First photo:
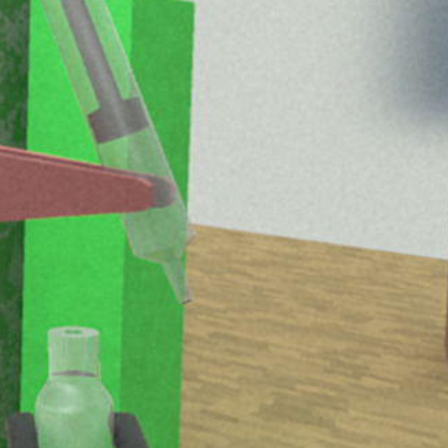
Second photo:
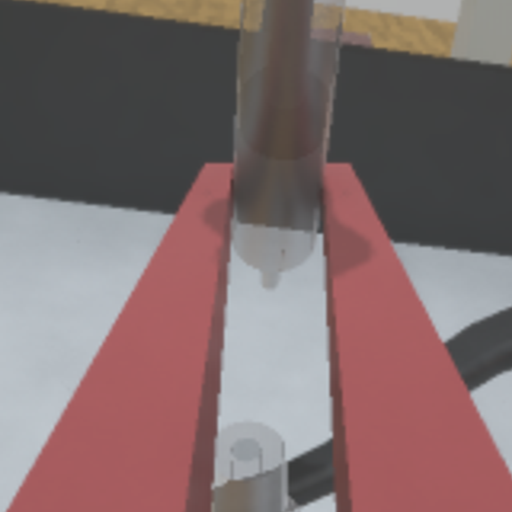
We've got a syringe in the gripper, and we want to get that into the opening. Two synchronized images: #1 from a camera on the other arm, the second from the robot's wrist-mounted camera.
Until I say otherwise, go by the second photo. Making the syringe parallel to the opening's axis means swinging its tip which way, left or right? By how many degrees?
Right, 3 deg
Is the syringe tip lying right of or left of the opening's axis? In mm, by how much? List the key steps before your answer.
Tip at (269,281), opening at (246,450)
Gap along the axis ≈ 8.4 mm
Pushed straight in, it lands at (270,327)
Its miss has a component of 25.5 px right
Scale that way ≈ 7.04 px/mm
Offset = 25.5 / 7.04 = 3.6 mm
Answer: Right, 3.6 mm
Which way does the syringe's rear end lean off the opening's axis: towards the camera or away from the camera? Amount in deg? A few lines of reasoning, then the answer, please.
If it were straight, the syringe would be seen about 54° from end-on
It's seen about 35° from end-on
Its rear end leans 54 - 35 = 19° towards the camera, so its tip points away from the camera
Answer: Towards, 19 deg
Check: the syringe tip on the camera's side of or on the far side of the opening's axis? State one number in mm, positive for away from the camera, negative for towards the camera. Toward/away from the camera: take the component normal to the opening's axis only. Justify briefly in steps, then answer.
The second photo: tip at (269,281), opening at (246,450)
The first photo: tip at (186,302), opening at (73,331)
Let g be the gap along the axis, d the offset away from the second photo's camera, and s the offset to the right in the second photo
s ≈ 3.6 mm
In the second photo it looks 23.0 mm out along the axis: 0.72 g + 0.7 d - 0.01 s = 23.0
In the first photo it looks 5.9 mm out along the axis: 0.98 g - 0.07 d - 0.19 s = 5.9
Solving: g = 8.4 mm, d = 24.2 mm
Answer: 24.2
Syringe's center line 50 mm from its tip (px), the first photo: (94,60)
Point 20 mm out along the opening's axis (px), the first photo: (71,233)
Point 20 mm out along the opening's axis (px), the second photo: (243,324)
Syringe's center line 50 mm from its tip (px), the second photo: (290,36)
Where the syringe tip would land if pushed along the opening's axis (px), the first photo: (188,348)
